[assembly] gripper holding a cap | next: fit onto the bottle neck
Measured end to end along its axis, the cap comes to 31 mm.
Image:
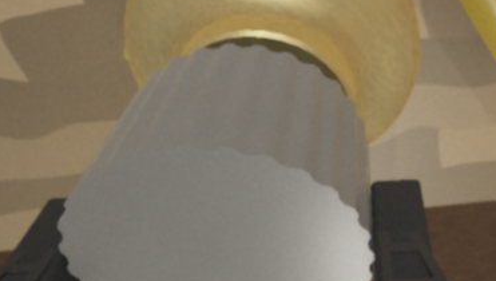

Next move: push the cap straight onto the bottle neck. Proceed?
Yes. It's lined up and straight, so guide it straight on.
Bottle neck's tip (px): (261, 118)
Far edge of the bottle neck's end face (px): (245, 182)
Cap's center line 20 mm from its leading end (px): (234, 215)
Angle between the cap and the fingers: 0°
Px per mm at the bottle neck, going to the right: 4.2
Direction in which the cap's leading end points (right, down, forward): [-0.04, -0.58, 0.81]
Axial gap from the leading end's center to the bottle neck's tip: 11.4 mm
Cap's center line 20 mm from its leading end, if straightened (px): (234, 215)
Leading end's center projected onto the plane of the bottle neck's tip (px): (259, 119)
